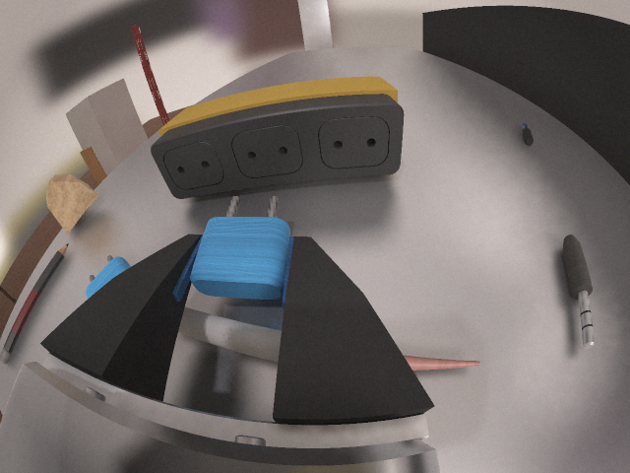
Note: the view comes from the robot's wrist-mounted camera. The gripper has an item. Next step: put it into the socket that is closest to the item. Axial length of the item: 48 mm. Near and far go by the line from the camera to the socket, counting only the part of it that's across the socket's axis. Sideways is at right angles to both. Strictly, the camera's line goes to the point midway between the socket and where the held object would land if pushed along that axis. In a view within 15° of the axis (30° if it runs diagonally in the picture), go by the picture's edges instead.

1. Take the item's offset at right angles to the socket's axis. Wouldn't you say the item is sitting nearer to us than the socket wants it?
No

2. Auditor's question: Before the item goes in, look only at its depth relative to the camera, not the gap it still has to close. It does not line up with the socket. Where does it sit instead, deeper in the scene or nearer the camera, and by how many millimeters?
Deeper in the scene, 4.7 mm

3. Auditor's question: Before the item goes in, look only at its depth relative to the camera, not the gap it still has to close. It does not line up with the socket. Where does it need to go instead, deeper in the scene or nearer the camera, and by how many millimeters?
Nearer the camera, 4.7 mm

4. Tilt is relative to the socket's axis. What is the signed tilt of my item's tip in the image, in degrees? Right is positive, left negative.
-2°

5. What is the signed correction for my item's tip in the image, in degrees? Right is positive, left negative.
2°

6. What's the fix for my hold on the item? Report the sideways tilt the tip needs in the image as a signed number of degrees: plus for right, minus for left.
2°

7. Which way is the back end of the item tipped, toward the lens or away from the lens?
Away from the lens

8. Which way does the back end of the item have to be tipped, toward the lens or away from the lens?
Toward the lens

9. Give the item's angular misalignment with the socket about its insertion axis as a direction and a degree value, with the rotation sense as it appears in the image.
clockwise 9 deg
